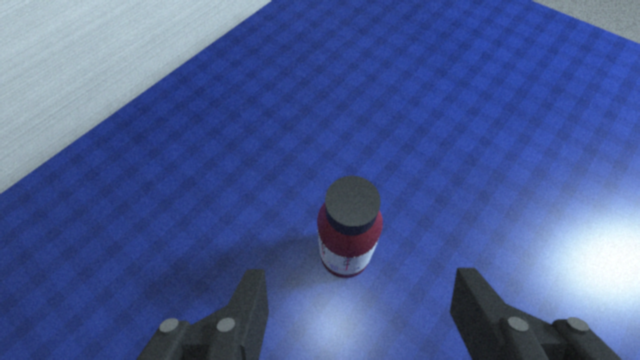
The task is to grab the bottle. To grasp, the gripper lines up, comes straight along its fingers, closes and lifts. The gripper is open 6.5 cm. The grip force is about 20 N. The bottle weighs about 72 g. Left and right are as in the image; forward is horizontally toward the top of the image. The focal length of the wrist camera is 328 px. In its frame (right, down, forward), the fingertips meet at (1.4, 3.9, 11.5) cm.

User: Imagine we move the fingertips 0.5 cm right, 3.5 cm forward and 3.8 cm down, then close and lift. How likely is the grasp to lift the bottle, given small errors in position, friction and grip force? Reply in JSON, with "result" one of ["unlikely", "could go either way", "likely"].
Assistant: {"result": "unlikely"}

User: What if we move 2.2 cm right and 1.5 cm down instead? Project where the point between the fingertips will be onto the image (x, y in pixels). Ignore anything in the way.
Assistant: (414, 297)

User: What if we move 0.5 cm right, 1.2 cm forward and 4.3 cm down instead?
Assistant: (361, 281)

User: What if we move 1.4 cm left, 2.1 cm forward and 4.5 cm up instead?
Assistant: (312, 179)

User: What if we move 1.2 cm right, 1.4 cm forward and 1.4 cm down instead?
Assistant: (385, 261)

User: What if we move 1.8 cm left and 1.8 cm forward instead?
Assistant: (308, 242)

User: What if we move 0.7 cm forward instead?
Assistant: (358, 270)

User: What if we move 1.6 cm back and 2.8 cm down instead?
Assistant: (356, 344)

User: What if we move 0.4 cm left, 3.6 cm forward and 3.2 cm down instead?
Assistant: (342, 225)
